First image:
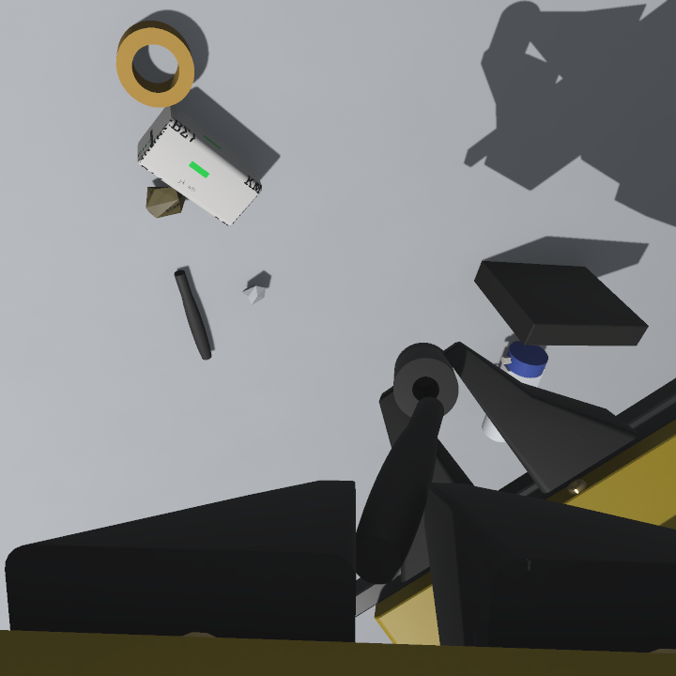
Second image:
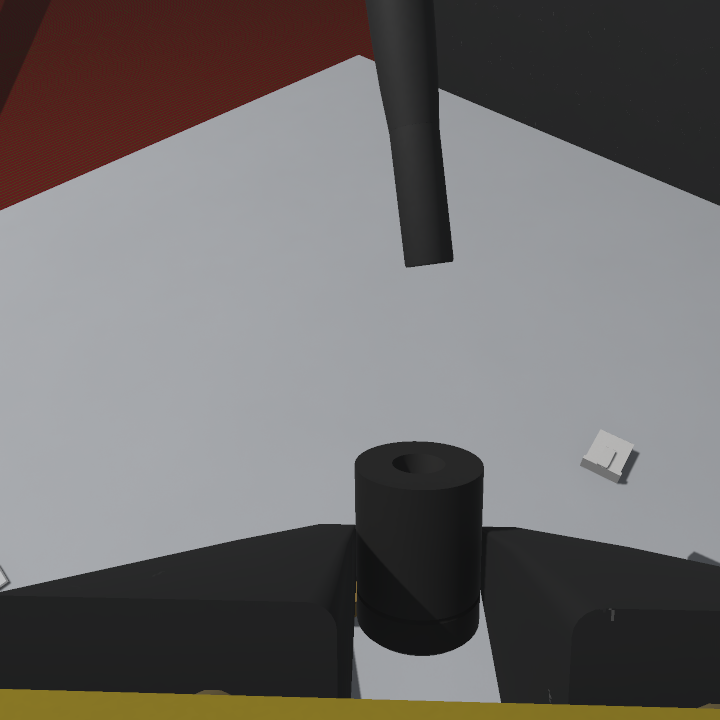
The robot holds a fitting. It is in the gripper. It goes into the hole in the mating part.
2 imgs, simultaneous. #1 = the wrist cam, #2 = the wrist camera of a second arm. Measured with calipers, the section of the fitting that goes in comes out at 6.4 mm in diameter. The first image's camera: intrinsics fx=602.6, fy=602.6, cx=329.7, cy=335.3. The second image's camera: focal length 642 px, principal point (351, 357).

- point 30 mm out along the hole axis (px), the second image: (420, 240)
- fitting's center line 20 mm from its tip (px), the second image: (411, 106)
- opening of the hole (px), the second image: (418, 463)
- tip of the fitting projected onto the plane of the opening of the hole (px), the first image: (425, 381)
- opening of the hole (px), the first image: (425, 389)
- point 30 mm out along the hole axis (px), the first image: (430, 424)
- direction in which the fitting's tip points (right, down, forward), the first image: [0.26, -0.17, 0.95]
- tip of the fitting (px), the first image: (430, 410)
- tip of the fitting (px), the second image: (429, 264)
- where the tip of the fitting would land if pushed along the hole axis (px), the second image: (427, 458)
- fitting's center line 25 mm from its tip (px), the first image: (416, 448)

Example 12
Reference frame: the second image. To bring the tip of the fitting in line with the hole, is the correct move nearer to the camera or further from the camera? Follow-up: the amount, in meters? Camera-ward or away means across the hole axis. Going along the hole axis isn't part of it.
0.002 m nearer

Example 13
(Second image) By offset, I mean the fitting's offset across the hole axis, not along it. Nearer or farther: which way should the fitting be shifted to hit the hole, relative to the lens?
Nearer

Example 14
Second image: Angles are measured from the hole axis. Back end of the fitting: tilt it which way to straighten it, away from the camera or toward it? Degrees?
Toward the camera, 4°

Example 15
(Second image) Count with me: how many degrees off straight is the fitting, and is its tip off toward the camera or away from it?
4 degrees, toward the camera.

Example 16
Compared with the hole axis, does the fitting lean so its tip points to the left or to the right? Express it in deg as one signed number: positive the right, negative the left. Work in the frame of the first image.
8
